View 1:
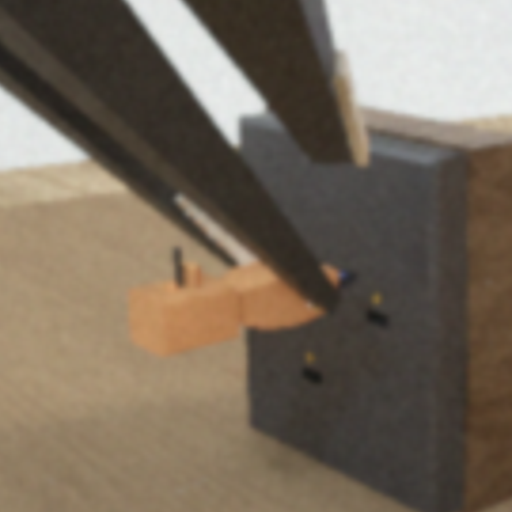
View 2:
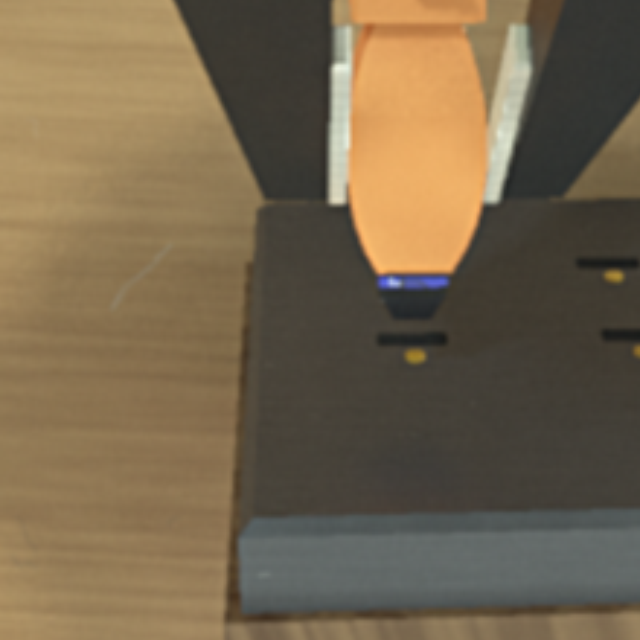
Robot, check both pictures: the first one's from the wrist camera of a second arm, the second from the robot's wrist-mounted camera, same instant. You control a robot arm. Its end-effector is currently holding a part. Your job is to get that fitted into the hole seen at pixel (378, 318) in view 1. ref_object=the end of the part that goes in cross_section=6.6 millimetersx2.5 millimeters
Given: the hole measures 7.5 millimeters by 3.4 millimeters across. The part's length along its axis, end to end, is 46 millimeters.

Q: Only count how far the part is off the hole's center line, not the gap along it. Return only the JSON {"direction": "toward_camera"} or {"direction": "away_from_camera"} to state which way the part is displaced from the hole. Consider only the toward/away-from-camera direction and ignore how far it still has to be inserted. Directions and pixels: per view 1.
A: {"direction": "toward_camera"}
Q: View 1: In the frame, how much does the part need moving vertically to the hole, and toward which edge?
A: 10.4 mm, toward the bottom edge
